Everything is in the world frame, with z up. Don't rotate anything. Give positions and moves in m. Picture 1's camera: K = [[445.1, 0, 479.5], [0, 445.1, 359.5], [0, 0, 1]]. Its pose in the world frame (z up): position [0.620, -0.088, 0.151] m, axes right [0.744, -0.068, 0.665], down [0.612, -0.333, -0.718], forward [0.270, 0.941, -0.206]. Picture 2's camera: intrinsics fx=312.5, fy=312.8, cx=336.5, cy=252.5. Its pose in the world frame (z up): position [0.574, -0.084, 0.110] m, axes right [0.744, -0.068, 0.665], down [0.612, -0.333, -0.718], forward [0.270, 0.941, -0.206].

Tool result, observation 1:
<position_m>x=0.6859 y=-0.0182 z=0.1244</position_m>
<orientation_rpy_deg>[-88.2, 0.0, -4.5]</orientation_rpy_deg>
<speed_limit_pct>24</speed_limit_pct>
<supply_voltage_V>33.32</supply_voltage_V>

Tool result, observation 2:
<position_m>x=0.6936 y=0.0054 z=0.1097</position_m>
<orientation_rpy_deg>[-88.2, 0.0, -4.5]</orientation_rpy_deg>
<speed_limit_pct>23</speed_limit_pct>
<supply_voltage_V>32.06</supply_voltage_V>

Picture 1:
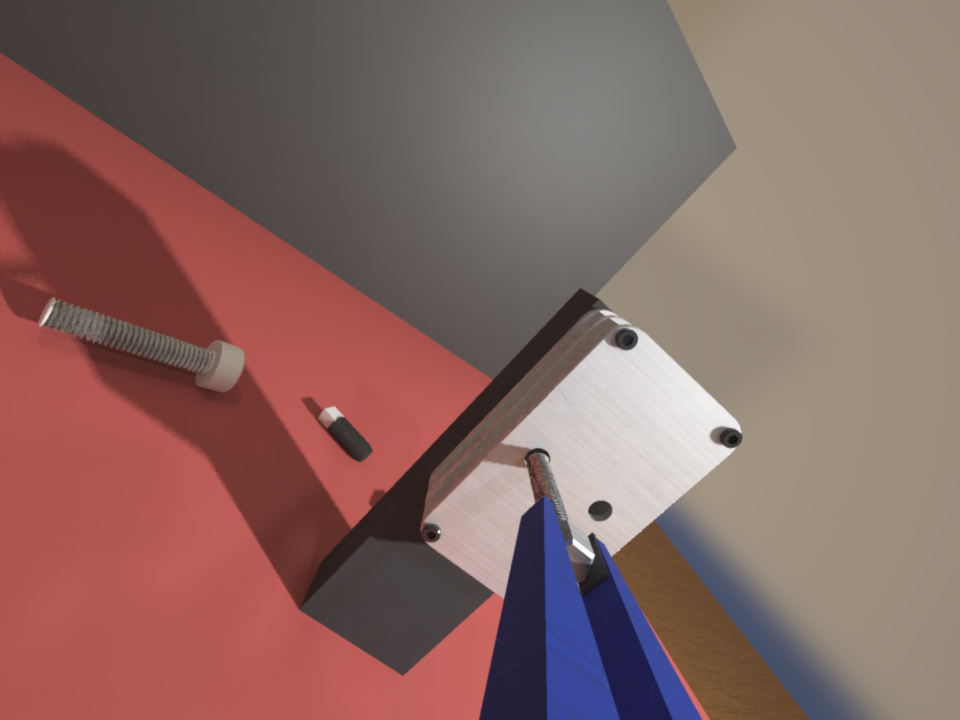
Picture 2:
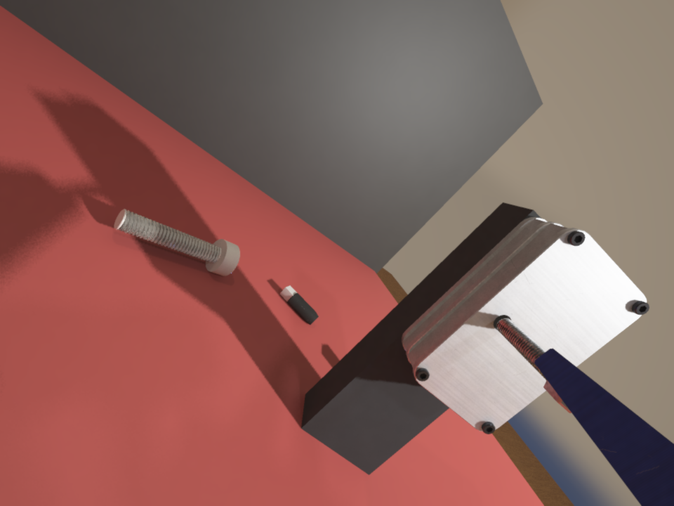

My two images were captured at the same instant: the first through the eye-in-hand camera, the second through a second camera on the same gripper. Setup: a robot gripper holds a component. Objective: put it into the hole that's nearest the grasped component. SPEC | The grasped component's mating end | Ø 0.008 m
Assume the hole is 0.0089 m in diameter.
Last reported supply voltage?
32.06 V
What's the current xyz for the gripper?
x=0.6936 y=0.0054 z=0.1097
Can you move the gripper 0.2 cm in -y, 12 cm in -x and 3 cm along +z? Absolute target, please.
x=0.5736 y=0.0034 z=0.1397
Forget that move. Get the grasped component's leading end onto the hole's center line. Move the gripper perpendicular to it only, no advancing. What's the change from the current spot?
x=0.0000 y=0.0000 z=0.0002
